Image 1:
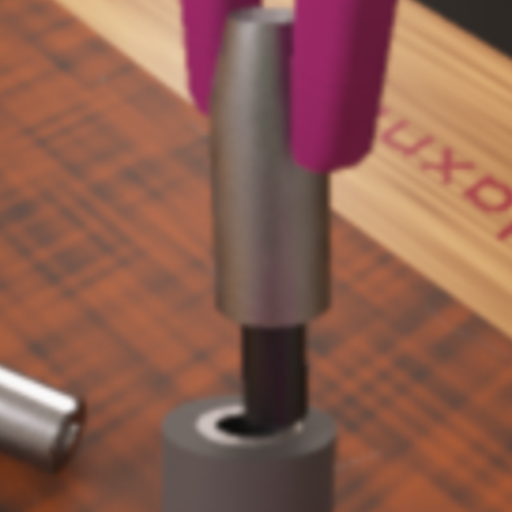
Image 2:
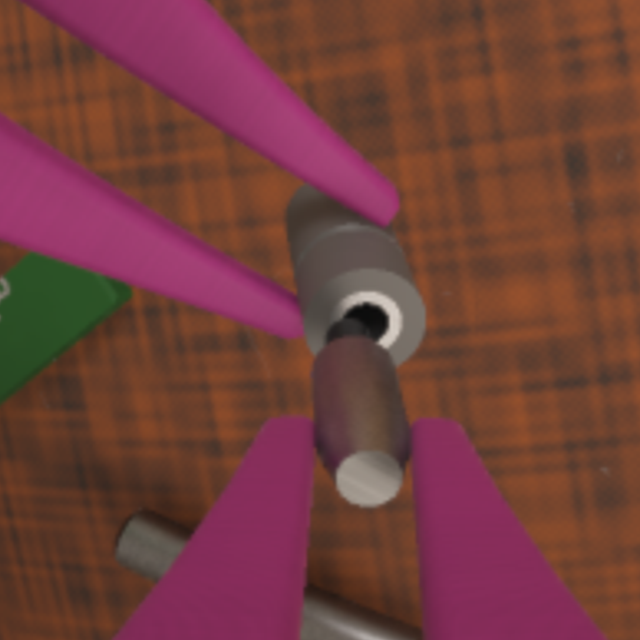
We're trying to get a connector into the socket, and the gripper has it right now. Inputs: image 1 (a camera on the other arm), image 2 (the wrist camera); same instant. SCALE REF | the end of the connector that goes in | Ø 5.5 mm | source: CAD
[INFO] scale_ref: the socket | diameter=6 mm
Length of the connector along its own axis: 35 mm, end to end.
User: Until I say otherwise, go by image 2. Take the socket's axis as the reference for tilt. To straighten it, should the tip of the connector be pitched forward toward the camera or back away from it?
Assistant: The tip should be pitched forward toward the camera.

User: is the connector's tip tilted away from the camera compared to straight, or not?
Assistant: yes

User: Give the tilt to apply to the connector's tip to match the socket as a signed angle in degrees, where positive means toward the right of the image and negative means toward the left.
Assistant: -2°

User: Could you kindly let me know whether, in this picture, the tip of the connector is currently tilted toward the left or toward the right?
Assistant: The tip is tilted toward the right.

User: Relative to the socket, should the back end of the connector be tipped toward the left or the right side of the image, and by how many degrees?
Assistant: Toward the right side, 2 degrees

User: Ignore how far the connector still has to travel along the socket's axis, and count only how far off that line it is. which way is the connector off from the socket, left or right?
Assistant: left

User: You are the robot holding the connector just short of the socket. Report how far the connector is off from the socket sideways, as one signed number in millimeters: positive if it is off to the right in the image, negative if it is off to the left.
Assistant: -2.5 mm

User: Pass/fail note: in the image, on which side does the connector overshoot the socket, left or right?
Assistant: Left
